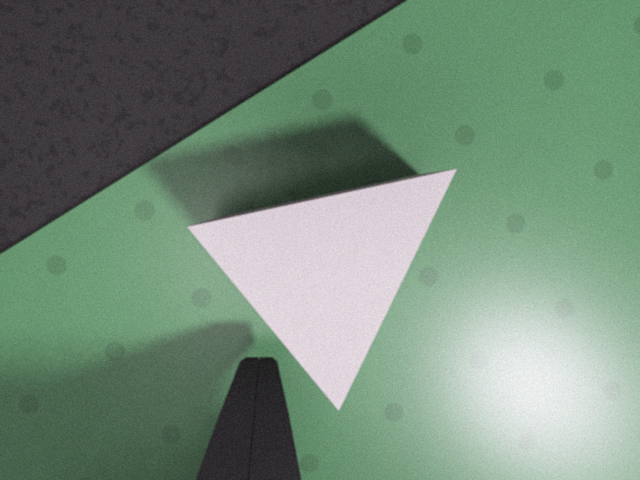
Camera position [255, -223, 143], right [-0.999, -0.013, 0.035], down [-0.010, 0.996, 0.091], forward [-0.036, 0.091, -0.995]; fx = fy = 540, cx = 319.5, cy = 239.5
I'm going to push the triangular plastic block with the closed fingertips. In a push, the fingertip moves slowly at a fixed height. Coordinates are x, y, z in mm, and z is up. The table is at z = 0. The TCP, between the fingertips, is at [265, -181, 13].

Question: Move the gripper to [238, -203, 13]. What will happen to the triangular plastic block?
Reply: It slides, and turns counterclockwise by about 45° (seen from above).

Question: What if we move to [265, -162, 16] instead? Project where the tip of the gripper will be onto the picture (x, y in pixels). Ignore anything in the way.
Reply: [258, 440]

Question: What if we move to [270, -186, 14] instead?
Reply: [239, 341]

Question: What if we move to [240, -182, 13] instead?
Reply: [358, 359]
